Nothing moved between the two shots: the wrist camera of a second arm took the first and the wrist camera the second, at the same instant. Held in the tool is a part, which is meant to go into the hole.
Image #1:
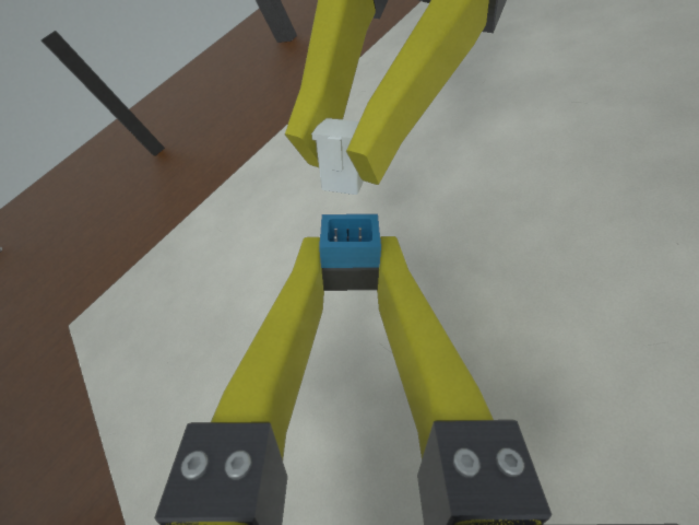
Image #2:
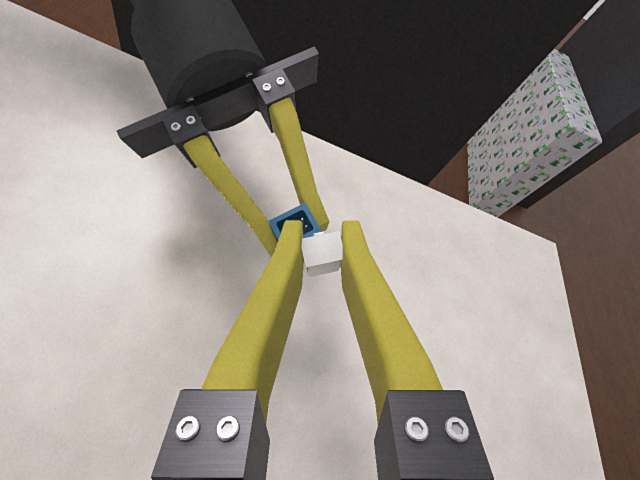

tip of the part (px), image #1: [343, 184]
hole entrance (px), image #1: [350, 229]
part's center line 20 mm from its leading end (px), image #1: [340, 134]
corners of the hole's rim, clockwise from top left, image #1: [328, 218], [371, 218], [372, 241], [327, 241]
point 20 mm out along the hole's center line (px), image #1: [349, 179]
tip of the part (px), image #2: [321, 262]
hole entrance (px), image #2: [294, 226]
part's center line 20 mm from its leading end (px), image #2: [322, 250]
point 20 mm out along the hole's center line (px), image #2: [290, 210]
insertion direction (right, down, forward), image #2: [0.01, 0.29, 0.96]
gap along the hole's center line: 2.9 mm
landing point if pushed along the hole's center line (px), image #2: [321, 263]
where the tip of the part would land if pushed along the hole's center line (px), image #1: [343, 191]
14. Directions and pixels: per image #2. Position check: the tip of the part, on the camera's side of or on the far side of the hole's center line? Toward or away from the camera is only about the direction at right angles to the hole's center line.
camera's side
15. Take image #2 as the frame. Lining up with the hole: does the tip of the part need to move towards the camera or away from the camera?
away
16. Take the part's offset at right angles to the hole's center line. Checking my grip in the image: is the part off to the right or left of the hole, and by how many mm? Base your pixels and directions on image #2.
Right, 9.6 mm
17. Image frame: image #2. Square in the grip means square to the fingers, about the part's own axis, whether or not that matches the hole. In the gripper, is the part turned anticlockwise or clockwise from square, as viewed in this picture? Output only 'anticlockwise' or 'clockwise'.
anticlockwise
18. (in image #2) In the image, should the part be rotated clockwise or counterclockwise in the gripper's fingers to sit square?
clockwise
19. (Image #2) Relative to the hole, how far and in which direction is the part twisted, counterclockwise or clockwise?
It's twisted 16° clockwise.
